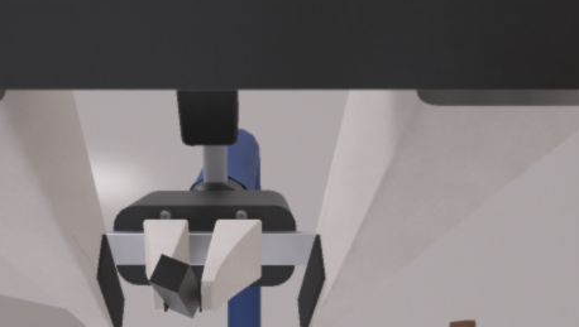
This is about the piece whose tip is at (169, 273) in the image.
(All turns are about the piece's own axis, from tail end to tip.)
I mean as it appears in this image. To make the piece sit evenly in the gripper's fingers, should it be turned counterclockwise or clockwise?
Counterclockwise
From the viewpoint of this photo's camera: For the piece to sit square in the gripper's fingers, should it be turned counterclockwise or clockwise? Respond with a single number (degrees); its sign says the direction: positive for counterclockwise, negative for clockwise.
22
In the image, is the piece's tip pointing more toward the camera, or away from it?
Toward
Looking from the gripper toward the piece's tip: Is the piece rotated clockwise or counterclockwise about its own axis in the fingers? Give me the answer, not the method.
Counterclockwise
